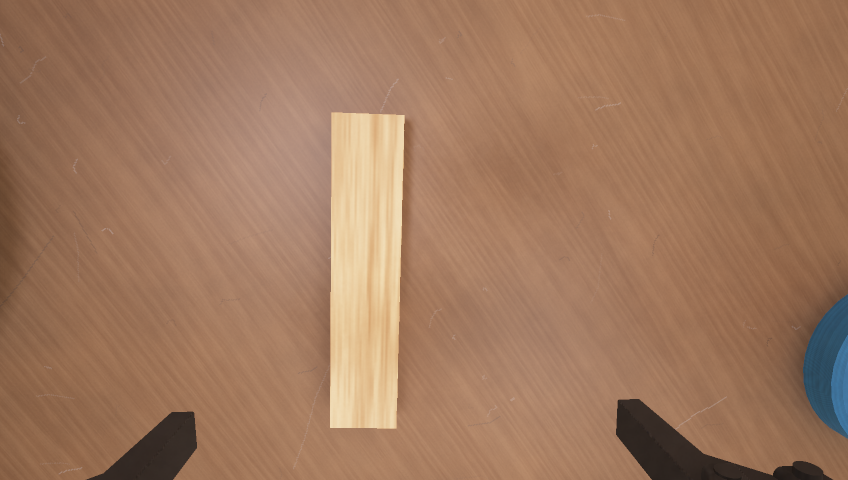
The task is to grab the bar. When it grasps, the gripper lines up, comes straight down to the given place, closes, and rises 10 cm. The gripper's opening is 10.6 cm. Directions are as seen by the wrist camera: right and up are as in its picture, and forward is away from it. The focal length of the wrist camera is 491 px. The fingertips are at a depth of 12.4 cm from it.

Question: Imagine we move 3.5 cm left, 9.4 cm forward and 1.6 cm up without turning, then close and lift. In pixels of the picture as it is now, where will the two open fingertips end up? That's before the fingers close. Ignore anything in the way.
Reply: (214, 310) and (455, 305)

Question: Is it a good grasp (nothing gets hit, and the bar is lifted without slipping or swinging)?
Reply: No
